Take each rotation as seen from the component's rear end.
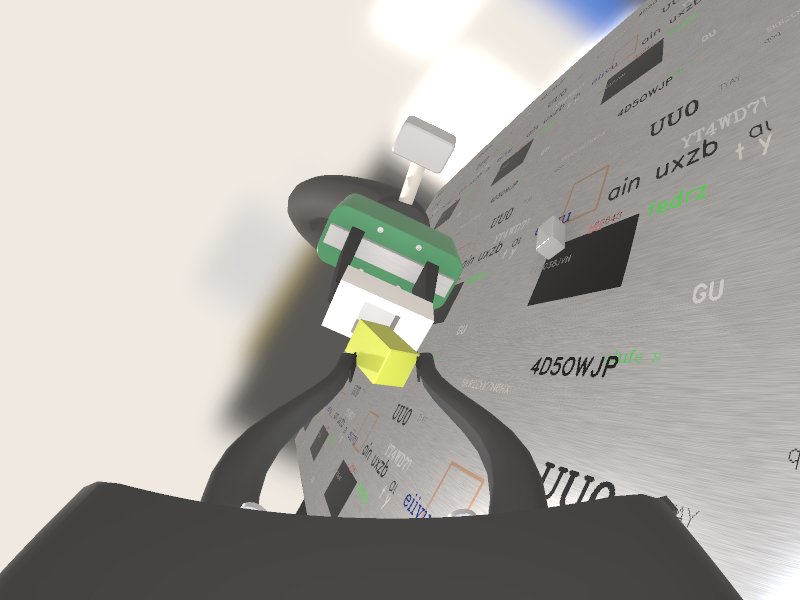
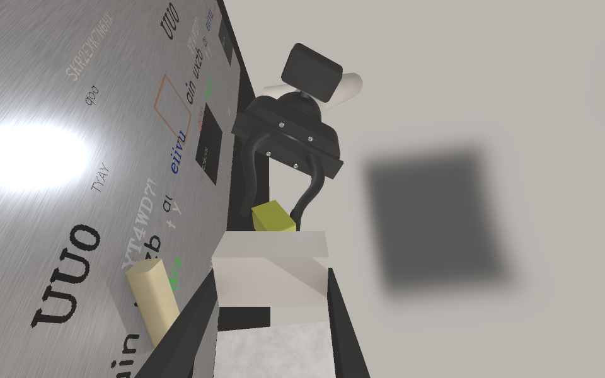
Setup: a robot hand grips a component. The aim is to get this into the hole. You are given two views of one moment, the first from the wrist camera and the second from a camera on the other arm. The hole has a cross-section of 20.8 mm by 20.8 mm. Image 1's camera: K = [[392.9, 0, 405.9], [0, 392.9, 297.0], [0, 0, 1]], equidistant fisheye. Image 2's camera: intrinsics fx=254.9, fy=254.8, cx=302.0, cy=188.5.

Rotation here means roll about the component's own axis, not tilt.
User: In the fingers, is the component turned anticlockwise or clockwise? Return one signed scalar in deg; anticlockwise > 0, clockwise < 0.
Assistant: -31

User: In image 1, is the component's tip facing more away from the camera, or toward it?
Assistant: Away
